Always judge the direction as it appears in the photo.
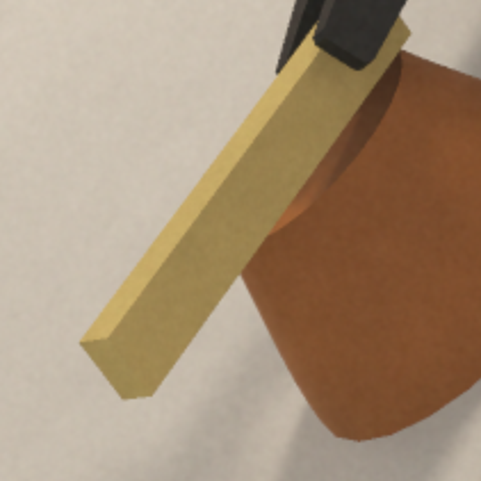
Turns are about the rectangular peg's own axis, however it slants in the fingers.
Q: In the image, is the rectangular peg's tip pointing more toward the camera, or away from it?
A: Toward
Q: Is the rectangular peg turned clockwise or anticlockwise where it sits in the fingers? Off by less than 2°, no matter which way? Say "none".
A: Clockwise
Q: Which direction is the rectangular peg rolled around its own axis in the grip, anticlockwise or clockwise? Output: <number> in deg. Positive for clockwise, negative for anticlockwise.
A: +21
